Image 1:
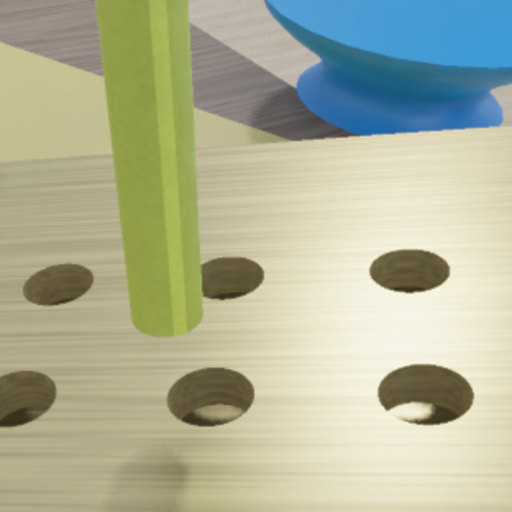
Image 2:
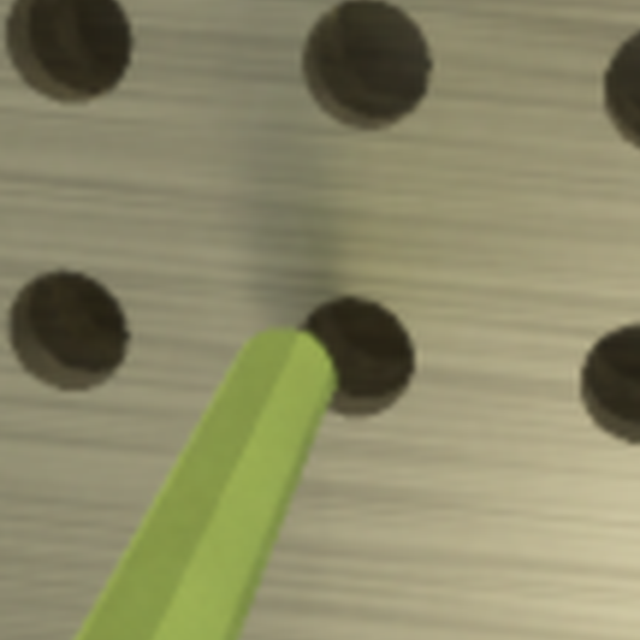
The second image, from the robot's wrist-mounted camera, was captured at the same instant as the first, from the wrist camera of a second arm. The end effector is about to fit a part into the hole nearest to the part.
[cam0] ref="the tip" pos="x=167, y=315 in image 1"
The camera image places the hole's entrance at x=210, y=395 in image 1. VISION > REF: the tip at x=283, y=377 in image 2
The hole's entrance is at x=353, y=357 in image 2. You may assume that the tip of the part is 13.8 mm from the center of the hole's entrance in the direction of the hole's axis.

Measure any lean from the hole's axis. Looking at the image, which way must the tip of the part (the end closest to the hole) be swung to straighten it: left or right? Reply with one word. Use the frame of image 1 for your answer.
right

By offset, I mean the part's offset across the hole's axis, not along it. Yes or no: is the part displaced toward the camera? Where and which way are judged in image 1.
No
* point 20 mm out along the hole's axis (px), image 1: x=194, y=280
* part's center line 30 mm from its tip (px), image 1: x=149, y=101
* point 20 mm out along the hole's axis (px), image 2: x=319, y=411
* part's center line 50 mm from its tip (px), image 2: x=203, y=547
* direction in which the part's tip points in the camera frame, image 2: [0.01, -0.33, 0.94]
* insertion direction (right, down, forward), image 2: [0.07, -0.33, 0.94]
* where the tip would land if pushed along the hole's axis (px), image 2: x=309, y=342
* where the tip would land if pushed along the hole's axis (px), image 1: x=179, y=391

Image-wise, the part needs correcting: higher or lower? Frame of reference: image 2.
Lower

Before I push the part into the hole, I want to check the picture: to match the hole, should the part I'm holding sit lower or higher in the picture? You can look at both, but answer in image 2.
lower
